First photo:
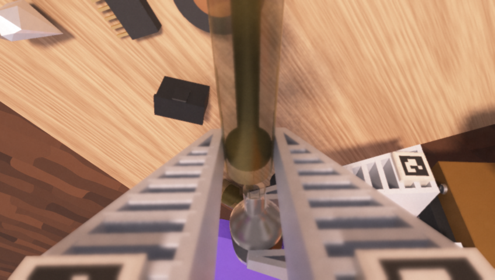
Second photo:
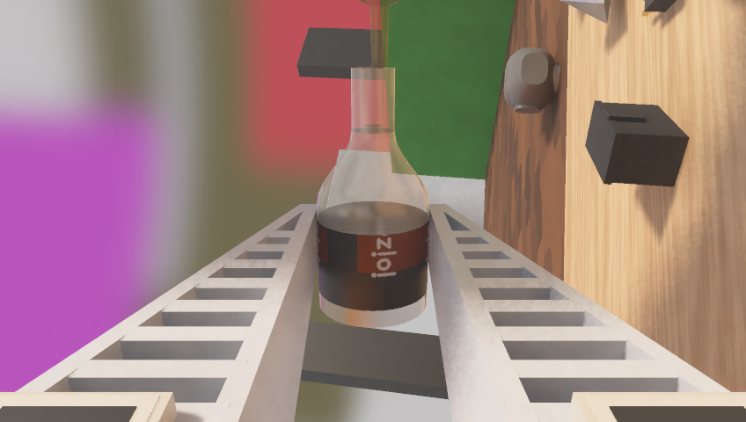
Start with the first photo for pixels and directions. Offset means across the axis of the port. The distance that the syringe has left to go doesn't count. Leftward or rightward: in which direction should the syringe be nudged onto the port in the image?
Rightward
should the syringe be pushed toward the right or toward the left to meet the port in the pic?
toward the right
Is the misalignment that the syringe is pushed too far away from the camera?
Yes
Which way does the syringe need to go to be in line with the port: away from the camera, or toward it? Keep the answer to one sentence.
It needs to go toward the camera.
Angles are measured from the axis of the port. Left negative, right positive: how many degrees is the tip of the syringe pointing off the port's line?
-2°
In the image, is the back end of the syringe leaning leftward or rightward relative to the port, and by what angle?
Rightward, 2°
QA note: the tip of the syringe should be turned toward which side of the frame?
Right
